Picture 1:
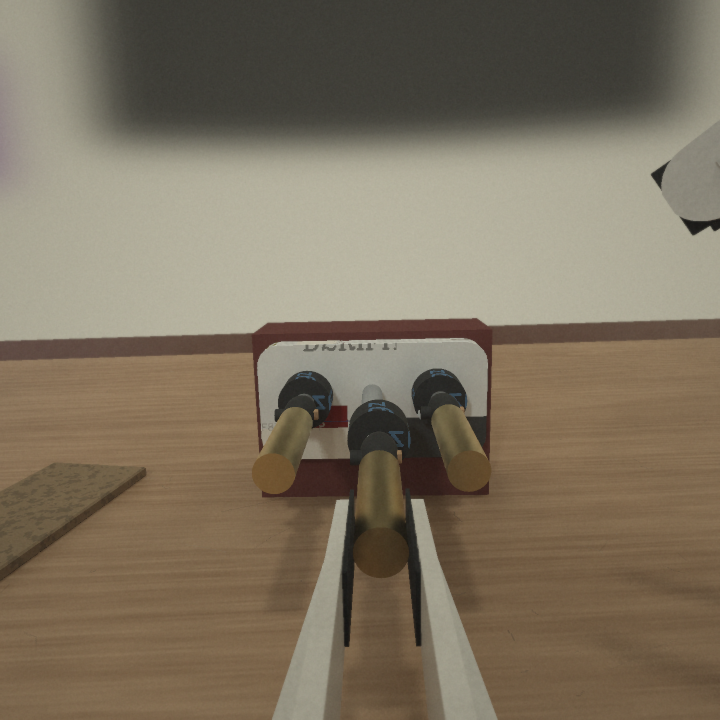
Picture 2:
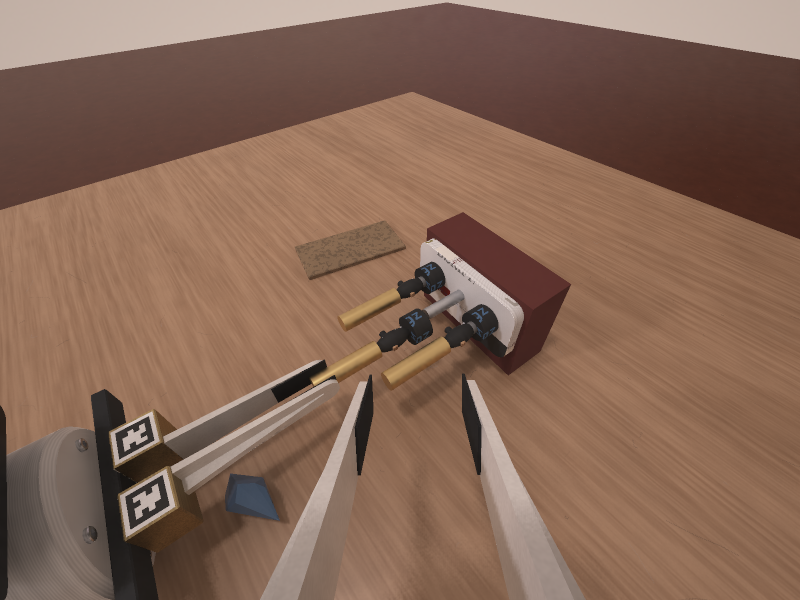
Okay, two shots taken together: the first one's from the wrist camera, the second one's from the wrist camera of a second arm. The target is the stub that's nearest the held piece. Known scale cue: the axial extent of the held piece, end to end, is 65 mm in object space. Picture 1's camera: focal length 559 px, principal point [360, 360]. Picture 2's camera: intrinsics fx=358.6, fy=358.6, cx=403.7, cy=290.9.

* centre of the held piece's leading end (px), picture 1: [378, 427]
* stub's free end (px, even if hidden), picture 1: [371, 417]
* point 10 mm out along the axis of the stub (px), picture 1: [371, 428]
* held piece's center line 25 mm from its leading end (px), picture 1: [379, 461]
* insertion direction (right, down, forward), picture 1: [0.03, -0.20, 0.98]
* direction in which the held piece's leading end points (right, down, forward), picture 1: [0.03, -0.21, 0.98]
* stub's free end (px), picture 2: [425, 314]
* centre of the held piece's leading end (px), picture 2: [423, 321]
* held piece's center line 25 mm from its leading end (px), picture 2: [384, 344]
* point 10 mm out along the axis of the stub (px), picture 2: [410, 323]
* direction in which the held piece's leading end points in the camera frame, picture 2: [0.81, -0.43, 0.40]
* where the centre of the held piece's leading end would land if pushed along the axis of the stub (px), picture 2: [427, 319]
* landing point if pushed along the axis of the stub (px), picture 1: [378, 424]
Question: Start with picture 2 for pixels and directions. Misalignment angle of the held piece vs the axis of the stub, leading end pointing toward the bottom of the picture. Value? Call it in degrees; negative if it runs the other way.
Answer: 0
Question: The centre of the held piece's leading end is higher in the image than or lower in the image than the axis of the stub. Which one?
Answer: lower
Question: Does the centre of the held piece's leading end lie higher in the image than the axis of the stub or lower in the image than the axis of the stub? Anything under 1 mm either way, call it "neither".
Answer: lower
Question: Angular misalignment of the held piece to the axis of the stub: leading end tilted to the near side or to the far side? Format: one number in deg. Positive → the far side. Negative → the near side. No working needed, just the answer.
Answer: 0
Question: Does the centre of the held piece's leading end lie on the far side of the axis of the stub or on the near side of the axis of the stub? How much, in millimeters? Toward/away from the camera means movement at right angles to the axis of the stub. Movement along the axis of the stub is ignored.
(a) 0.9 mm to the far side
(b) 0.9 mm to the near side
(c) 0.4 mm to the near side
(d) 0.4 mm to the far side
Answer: a
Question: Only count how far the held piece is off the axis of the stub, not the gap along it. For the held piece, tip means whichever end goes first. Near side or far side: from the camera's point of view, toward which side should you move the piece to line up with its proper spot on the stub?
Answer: Near side
